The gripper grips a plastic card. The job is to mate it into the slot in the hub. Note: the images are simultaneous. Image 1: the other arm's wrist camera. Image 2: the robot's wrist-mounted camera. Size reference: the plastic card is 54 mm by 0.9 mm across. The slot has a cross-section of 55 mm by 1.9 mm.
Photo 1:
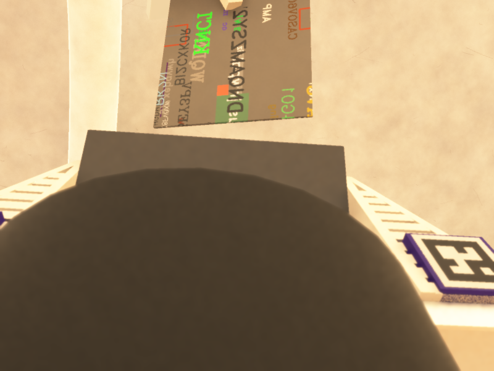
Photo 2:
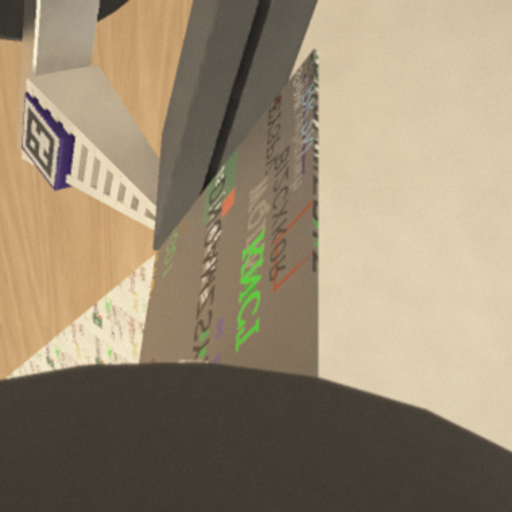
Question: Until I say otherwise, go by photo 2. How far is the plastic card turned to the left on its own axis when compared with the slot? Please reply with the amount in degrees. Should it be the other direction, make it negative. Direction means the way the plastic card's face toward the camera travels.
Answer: -16
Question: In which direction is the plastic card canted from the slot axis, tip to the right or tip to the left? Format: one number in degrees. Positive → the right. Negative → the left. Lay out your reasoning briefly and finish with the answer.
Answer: Tip at (226, 165)
30 mm back along its center line: (214, 293)
If it were straight, that would be at (224, 295)
The difference has a component of 10.7 px to the left
At about 6.46 px/mm, that's 10.7 / 6.46 = 1.7 mm
Its back end leans asin(1.7 / 30) = 3° that way, so its tip points to the right
Final answer: +3
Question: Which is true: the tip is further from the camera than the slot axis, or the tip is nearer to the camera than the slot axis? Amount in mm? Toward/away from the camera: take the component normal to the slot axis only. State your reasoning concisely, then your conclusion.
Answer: Photo 2: tip at (226, 165), slot at (234, 100)
Photo 1: tip at (229, 122), slot at (208, 147)
Let g be the gap along the axis, d the offset away from photo 2's camera, and s the offset to the right in photo 2
s ≈ -1.4 mm
In photo 2 it looks 10.8 mm out along the axis: 0.59 g + 0.81 d + 0.01 s = 10.8
In photo 1 it looks 8.8 mm out along the axis: 0.88 g - 0.09 d - 0.46 s = 8.8
Solving: g = 9.9 mm, d = 6.1 mm
Final answer: 6.1 mm further
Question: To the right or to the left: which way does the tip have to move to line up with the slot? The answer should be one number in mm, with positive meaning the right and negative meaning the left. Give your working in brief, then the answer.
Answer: Tip at (226, 165), slot at (234, 100)
Gap along the axis ≈ 9.8 mm
Pushed straight in, it lands at (227, 128)
Its miss has a component of 7.7 px to the left
Scale that way ≈ 5.6 px/mm
Offset = 7.7 / 5.6 = 1.4 mm
Final answer: +1.4
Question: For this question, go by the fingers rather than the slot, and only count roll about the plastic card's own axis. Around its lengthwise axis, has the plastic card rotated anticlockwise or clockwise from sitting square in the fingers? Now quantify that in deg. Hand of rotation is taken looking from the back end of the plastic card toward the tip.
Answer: 30° clockwise
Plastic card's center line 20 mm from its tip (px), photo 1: (232, 71)
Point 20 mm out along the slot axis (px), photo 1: (212, 95)
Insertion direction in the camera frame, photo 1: [-0.04, 0.92, -0.38]
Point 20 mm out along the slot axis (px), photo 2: (234, 177)
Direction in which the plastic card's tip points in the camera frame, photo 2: [0.01, -0.83, 0.56]
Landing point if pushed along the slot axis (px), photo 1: (227, 149)
